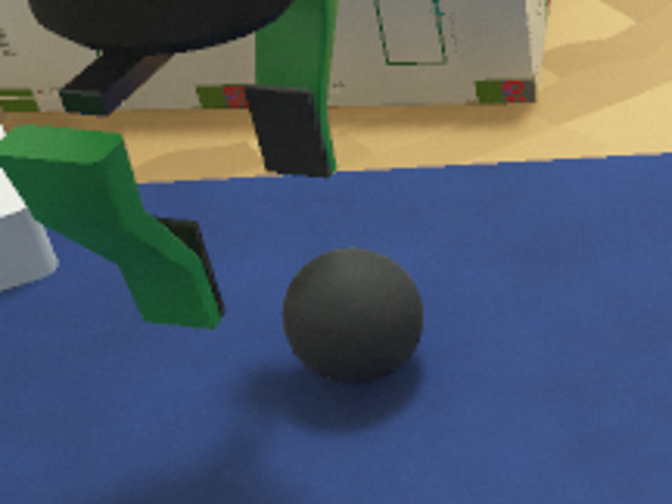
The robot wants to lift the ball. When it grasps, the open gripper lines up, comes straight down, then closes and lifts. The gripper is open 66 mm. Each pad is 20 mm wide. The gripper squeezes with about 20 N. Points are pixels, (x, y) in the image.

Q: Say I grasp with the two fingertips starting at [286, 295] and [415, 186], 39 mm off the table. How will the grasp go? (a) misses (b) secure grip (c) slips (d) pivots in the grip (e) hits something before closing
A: c
